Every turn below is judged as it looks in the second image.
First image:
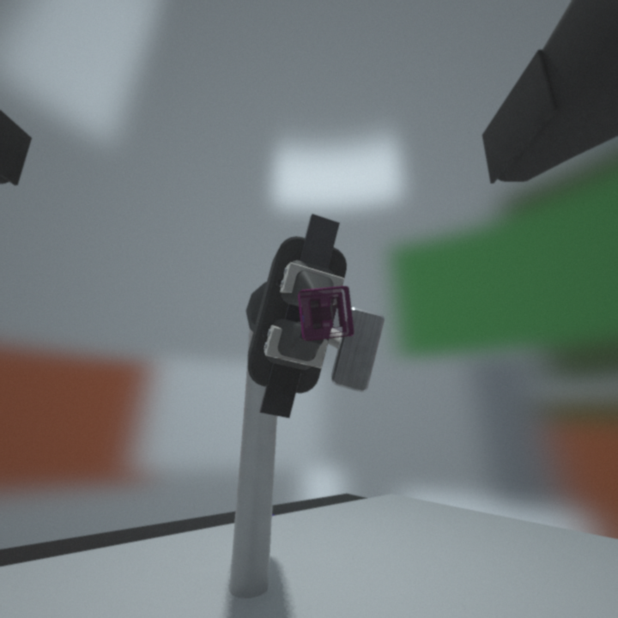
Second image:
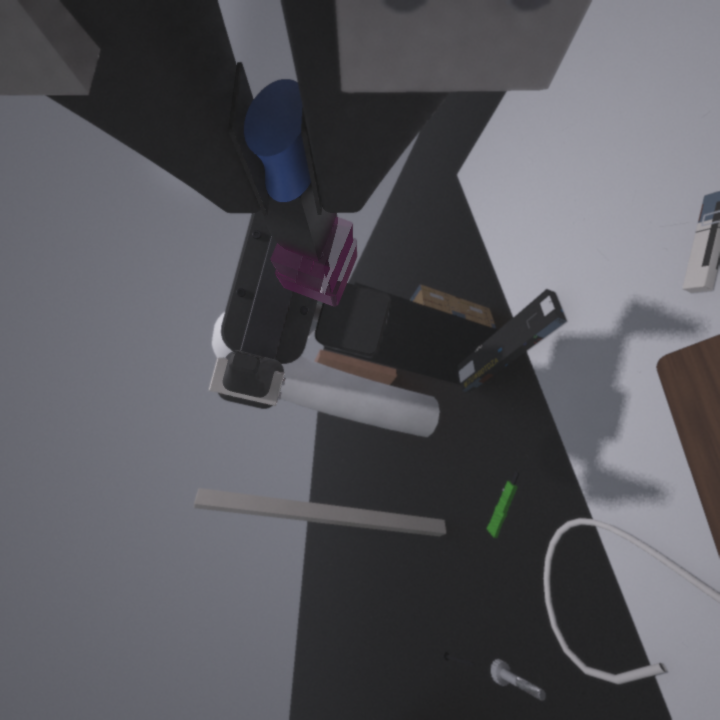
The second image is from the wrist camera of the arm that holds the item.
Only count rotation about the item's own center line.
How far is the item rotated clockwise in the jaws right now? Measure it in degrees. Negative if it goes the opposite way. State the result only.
21

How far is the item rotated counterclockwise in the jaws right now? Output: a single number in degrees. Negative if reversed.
-21
